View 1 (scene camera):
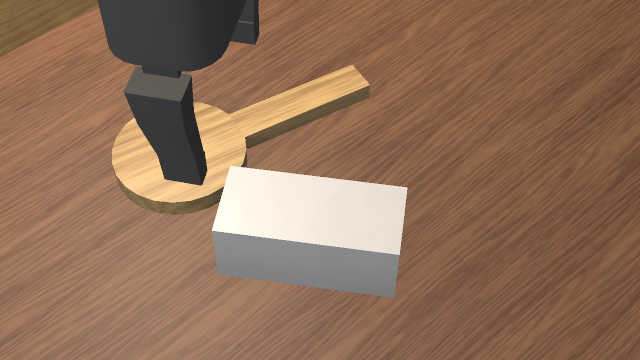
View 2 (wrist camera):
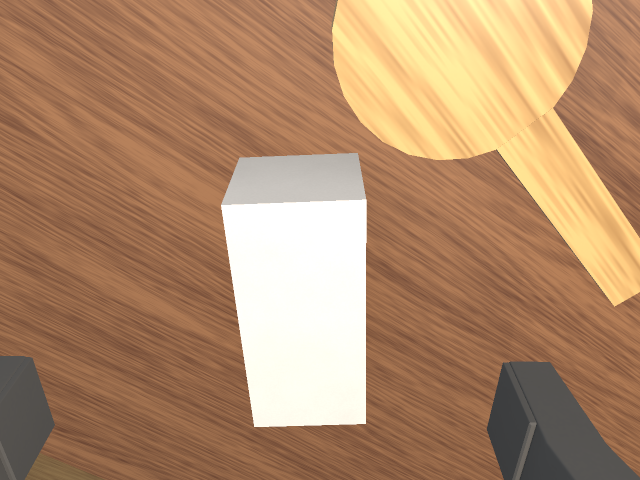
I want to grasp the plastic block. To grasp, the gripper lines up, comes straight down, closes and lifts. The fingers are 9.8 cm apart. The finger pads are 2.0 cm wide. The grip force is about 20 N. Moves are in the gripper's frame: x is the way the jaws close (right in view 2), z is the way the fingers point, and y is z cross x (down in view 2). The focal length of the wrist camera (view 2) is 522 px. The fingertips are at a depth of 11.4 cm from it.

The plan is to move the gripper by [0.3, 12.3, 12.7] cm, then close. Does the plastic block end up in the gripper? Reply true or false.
false

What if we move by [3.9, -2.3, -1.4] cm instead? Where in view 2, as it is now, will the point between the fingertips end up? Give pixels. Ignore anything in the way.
[481, 359]
